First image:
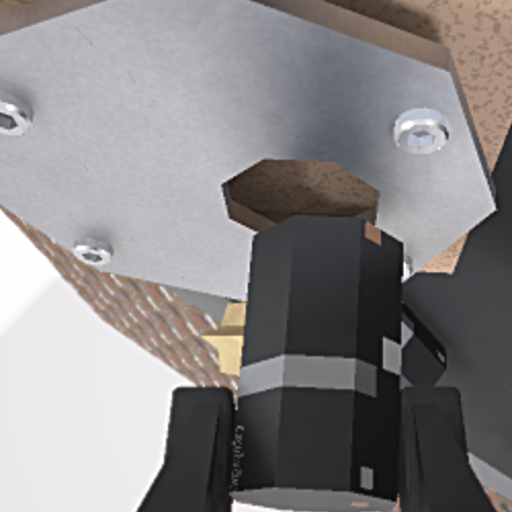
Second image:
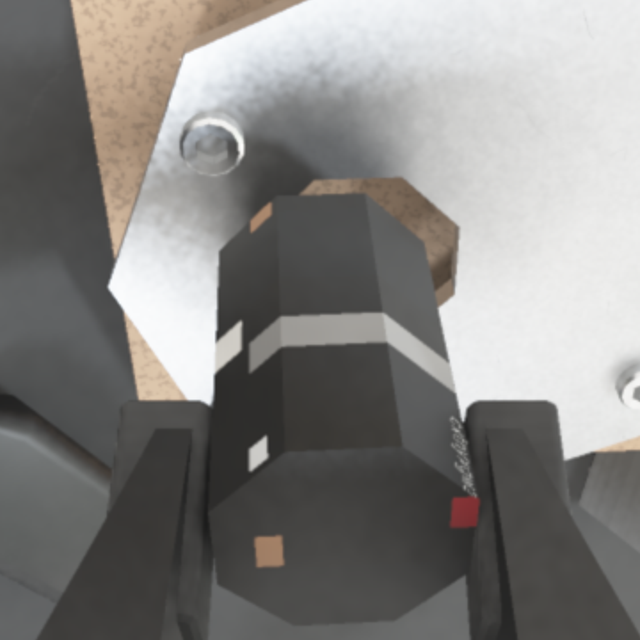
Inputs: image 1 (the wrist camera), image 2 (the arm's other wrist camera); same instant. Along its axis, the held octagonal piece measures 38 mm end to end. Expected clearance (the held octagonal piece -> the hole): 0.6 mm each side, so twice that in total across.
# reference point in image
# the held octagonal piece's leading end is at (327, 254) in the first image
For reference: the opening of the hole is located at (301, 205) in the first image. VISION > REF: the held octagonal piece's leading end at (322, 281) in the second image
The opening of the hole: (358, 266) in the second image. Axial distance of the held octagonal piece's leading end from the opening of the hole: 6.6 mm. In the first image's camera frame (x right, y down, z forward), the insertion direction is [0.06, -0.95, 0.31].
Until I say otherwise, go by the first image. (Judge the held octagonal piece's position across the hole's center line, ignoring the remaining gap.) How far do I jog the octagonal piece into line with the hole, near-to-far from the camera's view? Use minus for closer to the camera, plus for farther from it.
-2.6 mm

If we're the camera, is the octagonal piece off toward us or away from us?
away from us

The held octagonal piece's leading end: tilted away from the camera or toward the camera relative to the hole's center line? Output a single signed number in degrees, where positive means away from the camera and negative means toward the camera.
0.0
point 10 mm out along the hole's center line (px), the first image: (296, 264)
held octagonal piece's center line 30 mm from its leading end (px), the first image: (316, 445)
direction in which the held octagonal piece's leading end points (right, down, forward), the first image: [0.06, -0.95, 0.31]
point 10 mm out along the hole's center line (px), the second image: (364, 318)
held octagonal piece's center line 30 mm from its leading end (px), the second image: (338, 475)
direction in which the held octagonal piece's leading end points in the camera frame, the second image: [-0.06, -0.65, 0.76]
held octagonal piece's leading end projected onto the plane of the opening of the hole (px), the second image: (319, 247)
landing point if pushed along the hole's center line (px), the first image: (330, 216)

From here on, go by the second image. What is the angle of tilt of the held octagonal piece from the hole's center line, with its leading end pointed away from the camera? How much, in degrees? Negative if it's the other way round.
0.0

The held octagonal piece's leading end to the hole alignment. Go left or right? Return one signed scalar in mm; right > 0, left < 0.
4.2

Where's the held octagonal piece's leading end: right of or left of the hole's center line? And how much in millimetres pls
left, 4.2 mm
